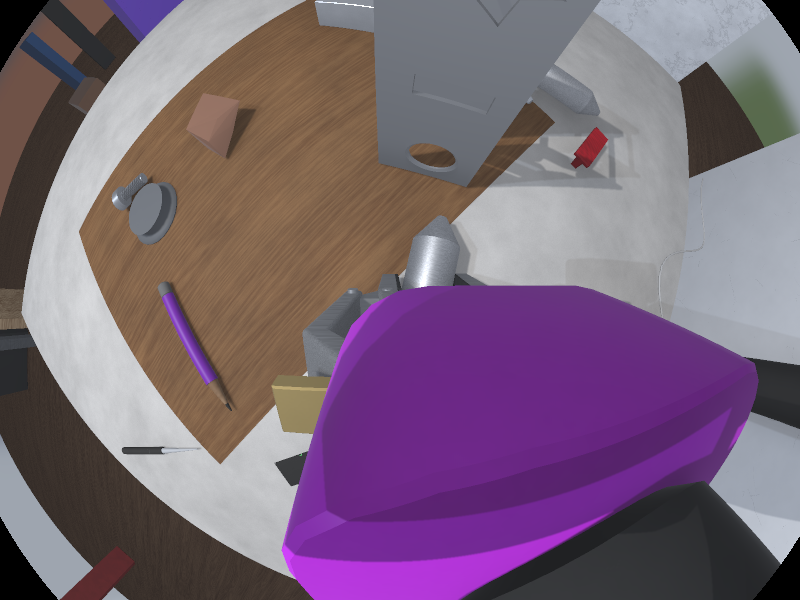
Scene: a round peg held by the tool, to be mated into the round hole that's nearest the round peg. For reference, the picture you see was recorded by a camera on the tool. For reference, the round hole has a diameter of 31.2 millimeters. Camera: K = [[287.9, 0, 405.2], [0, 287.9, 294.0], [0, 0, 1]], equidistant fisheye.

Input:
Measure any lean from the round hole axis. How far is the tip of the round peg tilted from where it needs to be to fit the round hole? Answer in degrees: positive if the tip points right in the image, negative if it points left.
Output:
-1.9°

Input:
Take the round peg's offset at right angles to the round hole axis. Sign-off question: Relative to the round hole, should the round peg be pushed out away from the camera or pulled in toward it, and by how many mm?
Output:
In toward the camera, 13 mm

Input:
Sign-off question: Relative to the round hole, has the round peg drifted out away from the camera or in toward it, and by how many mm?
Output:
Out away from the camera, 13 mm

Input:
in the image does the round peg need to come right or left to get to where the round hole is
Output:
left

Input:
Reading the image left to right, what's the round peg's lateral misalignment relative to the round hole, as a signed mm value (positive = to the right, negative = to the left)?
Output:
+16 mm
